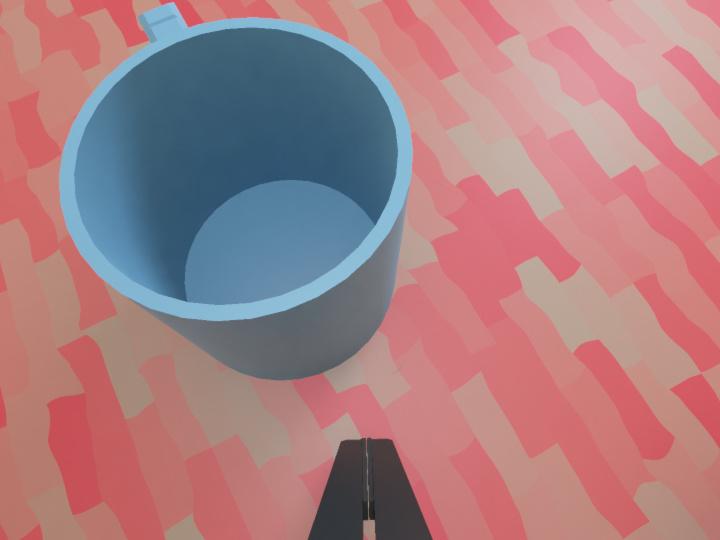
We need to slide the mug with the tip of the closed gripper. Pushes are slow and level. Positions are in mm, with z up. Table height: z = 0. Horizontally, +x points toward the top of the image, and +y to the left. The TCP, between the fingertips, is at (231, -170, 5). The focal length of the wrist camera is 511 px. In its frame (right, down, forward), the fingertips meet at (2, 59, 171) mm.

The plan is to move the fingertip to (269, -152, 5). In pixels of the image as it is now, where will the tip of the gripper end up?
(316, 337)

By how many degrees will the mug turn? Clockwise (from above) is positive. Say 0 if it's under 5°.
0
